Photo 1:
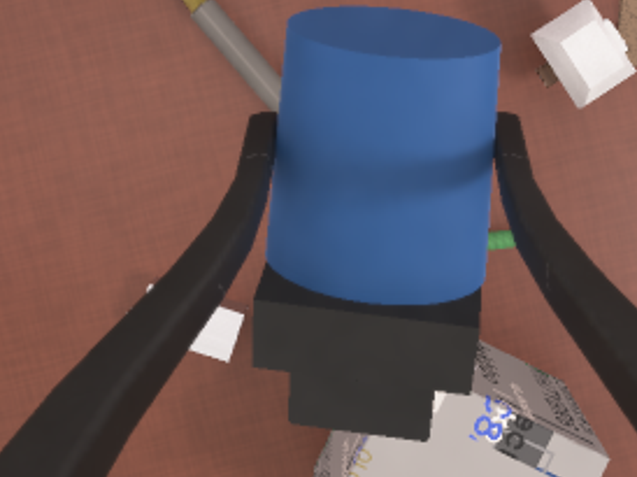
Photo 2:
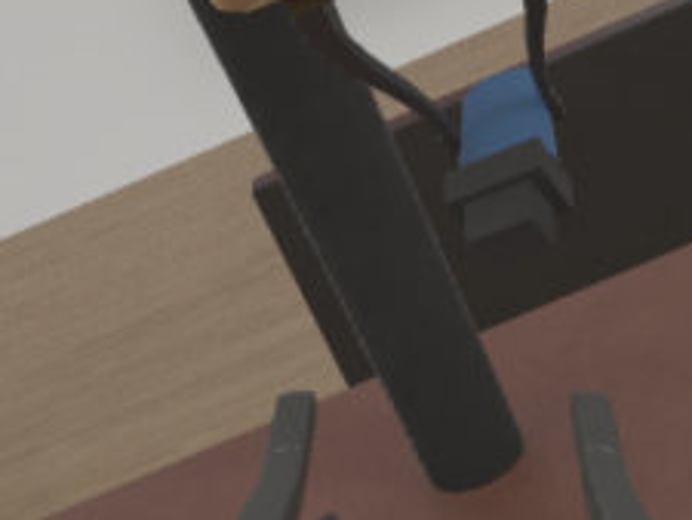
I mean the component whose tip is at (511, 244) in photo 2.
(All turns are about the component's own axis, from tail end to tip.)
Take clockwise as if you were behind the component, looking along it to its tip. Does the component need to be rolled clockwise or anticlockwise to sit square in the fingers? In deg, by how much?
anticlockwise, 6°
